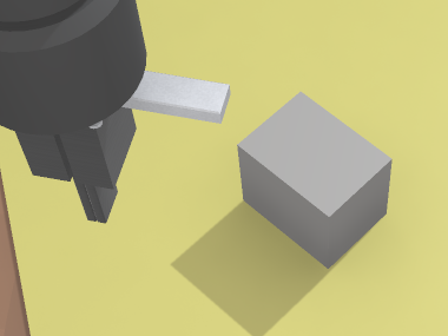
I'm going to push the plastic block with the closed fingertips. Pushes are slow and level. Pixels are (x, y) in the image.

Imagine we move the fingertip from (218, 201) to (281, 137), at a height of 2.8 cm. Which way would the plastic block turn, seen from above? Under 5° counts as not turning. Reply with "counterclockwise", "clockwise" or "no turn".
clockwise
